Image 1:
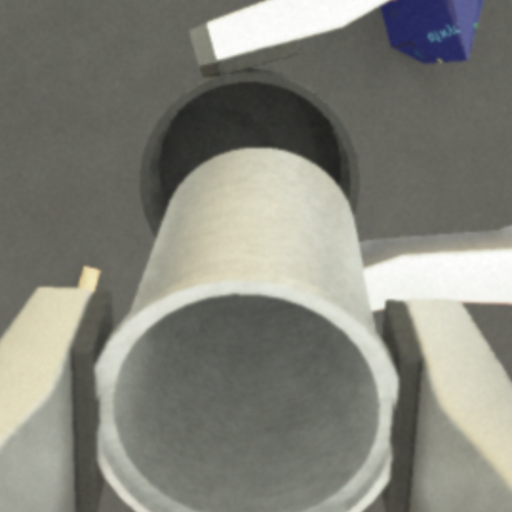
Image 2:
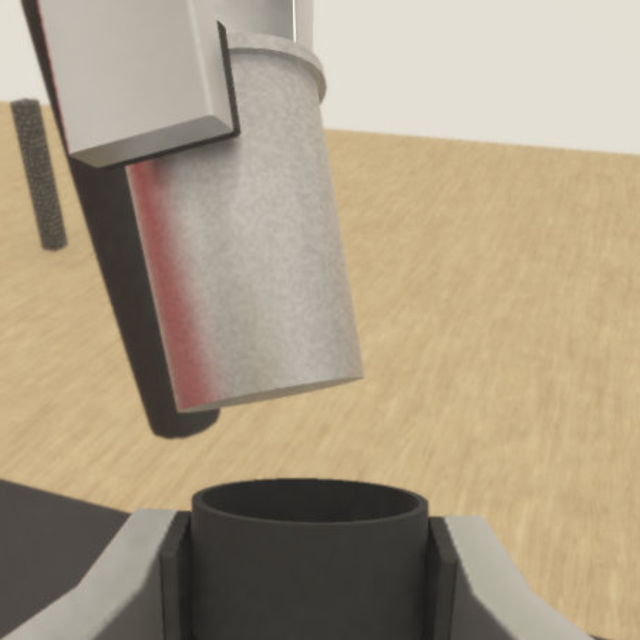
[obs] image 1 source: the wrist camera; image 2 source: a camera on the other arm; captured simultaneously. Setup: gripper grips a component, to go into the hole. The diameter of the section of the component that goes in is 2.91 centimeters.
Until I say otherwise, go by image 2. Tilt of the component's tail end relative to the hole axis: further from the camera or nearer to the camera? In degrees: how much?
further, 6 degrees
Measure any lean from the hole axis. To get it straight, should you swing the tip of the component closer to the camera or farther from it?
farther
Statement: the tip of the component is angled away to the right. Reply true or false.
true
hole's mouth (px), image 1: (249, 183)
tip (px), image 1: (259, 238)
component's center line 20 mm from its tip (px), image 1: (254, 302)
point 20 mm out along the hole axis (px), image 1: (248, 203)
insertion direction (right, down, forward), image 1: [-0.01, -0.13, 0.99]
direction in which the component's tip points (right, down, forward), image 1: [0.03, -0.35, 0.94]
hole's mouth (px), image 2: (310, 497)
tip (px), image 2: (272, 395)
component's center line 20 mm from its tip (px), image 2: (248, 267)
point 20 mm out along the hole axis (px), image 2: (313, 369)
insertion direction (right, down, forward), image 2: [-0.03, 0.99, 0.10]
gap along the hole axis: 15.9 mm
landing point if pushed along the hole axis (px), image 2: (270, 496)
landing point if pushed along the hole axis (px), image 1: (258, 219)
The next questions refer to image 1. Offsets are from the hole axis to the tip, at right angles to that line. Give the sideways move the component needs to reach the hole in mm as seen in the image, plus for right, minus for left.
-1.5 mm
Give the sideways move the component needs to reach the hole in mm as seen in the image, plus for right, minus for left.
-1.5 mm
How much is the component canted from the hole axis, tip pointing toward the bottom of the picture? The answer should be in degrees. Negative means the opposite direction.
-13
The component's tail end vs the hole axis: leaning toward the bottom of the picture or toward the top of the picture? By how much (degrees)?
down, 13 degrees
